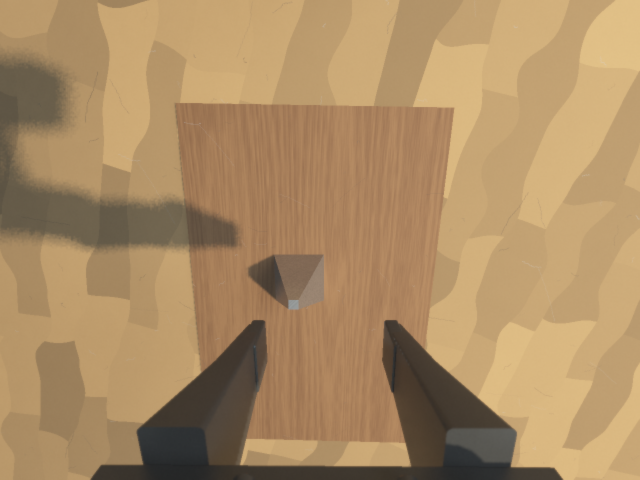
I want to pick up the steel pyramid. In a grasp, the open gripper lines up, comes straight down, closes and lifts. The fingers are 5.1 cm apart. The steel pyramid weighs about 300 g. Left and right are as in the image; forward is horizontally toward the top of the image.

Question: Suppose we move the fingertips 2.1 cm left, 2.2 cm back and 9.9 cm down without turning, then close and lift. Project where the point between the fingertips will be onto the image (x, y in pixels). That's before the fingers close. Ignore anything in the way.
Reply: (297, 292)

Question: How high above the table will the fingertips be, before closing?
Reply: 3.0 cm

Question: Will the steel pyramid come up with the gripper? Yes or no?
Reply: Yes
